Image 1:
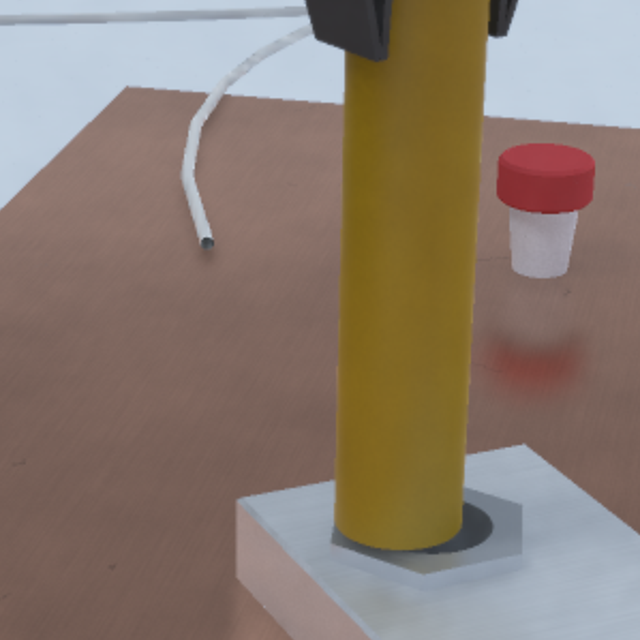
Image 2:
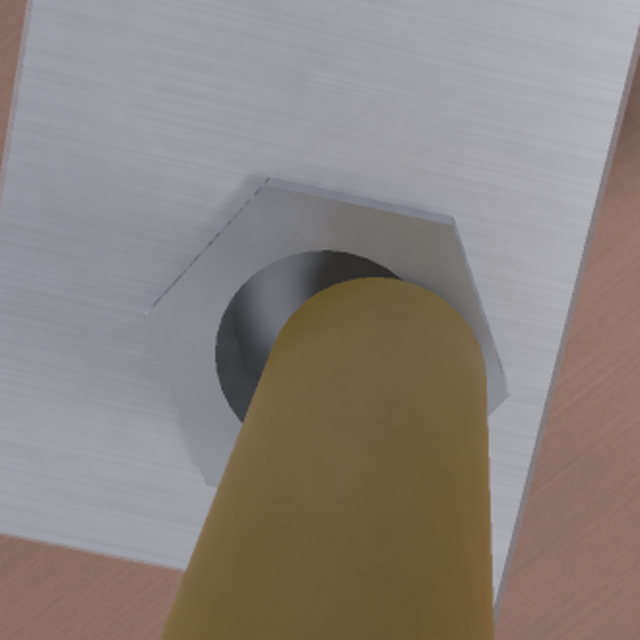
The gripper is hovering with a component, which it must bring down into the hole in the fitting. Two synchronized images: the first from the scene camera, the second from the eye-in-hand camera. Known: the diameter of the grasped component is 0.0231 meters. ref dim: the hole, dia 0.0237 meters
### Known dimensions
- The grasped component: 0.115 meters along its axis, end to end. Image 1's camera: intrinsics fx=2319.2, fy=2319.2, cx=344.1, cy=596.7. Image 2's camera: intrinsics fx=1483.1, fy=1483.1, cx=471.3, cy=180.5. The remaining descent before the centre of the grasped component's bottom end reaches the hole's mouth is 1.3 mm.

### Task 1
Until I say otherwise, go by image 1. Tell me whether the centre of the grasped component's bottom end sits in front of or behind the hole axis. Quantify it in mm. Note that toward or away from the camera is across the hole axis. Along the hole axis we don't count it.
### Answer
in front, 1.8 mm
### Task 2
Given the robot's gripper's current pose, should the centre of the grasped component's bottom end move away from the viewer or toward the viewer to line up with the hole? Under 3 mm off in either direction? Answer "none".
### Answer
none
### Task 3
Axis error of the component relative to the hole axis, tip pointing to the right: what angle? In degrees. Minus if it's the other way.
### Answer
0
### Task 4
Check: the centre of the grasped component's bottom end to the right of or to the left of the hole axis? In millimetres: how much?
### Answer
left, 5.5 mm
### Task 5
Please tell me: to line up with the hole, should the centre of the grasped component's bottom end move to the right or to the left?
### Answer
right
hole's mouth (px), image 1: (428, 523)
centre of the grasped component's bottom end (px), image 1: (398, 520)
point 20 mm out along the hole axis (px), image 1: (432, 423)
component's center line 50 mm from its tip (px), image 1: (408, 259)
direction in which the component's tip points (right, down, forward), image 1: [-0.02, 0.88, 0.48]
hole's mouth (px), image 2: (326, 357)
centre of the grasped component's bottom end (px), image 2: (376, 382)
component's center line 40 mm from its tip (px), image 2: (345, 563)
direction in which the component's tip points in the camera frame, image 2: [0.00, -0.23, 0.97]
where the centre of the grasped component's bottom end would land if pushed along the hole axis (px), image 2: (377, 378)
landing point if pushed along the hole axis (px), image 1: (397, 527)
